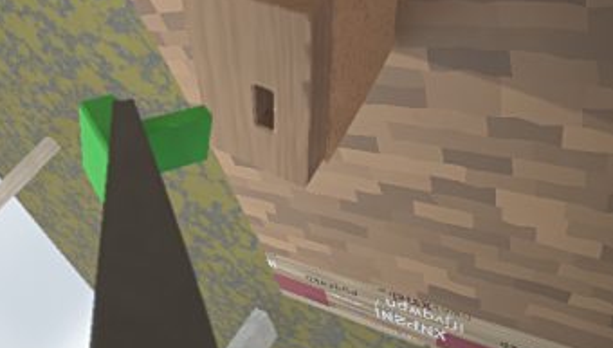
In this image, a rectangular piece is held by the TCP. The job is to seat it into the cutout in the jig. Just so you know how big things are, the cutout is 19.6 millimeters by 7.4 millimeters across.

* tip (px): (205, 132)
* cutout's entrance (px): (263, 109)
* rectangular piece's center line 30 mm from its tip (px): (117, 156)
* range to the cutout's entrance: 18.4 cm
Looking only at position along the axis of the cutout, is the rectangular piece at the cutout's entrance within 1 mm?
no
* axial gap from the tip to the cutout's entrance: 23.0 mm
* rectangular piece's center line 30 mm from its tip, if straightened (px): (148, 200)
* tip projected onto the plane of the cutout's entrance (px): (242, 87)
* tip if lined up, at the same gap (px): (228, 156)
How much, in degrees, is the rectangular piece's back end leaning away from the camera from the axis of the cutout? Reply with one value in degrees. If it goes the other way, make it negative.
-1
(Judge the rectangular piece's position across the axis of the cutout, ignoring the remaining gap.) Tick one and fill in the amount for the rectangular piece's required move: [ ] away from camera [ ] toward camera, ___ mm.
Away from camera, 2.3 mm
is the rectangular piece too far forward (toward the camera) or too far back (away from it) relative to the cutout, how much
too far forward, 2.3 mm
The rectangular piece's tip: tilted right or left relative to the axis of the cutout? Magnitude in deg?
right, 31 degrees
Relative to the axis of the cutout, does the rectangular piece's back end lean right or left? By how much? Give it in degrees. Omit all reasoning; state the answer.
left, 31 degrees
